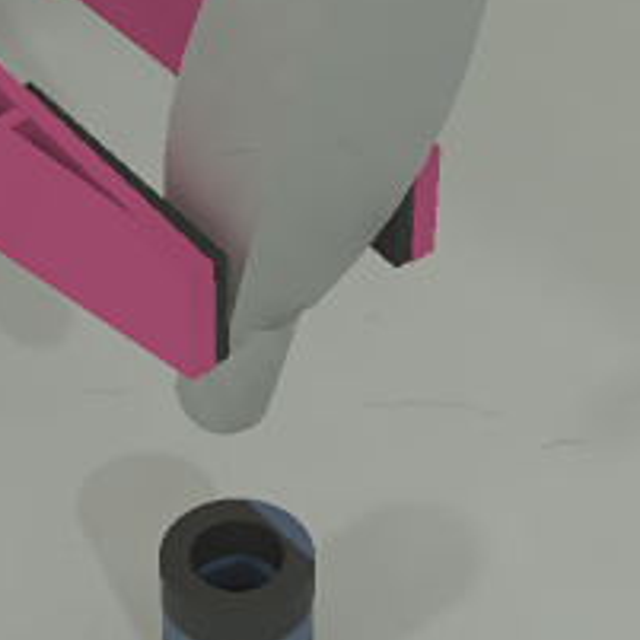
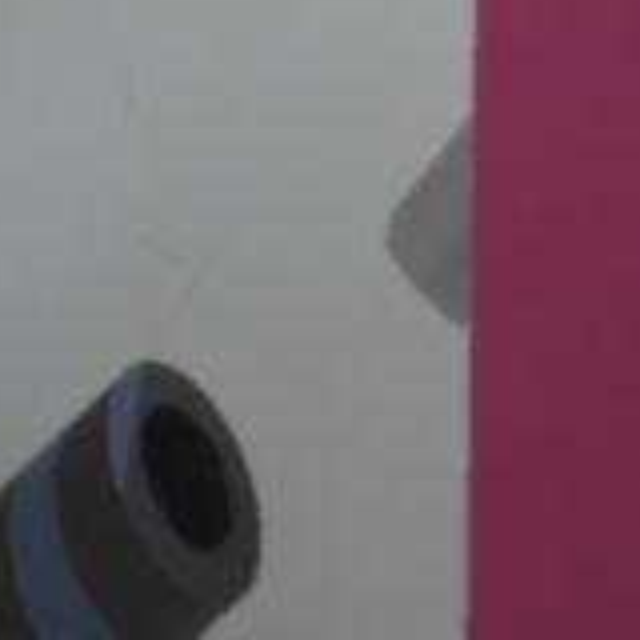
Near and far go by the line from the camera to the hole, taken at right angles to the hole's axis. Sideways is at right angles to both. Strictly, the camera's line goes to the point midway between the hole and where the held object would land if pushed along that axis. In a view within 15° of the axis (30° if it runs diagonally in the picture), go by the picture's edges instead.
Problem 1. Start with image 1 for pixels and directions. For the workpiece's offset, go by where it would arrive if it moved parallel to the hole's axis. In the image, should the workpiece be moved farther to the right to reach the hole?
Yes
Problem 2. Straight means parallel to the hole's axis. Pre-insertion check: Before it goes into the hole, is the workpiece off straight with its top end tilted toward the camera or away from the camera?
Its top end is tilted 13° toward the camera.
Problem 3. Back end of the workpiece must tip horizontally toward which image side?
Left
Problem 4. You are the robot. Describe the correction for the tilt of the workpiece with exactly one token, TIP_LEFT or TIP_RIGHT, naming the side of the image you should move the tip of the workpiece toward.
TIP_RIGHT
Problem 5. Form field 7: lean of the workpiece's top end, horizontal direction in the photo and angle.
Right, 10°
